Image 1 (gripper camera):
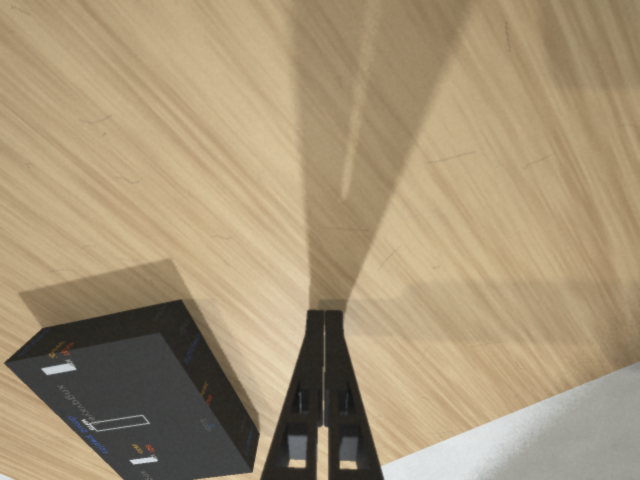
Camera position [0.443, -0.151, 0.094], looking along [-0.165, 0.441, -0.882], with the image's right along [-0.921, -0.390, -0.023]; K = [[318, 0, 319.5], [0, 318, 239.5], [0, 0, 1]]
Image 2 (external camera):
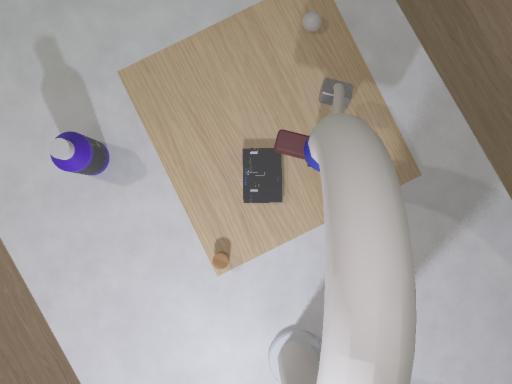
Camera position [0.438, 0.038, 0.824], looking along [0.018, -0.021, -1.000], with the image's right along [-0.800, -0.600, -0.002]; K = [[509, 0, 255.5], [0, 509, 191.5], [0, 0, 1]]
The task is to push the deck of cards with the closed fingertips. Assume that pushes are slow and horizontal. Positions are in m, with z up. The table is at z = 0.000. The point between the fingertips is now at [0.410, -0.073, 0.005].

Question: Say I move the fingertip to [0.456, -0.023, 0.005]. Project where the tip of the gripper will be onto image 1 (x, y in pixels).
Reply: [175, 375]

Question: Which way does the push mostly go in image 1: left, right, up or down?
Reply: left

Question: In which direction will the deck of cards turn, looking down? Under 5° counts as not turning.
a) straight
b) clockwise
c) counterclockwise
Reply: c

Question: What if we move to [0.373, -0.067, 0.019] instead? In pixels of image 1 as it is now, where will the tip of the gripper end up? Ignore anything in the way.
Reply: [411, 399]
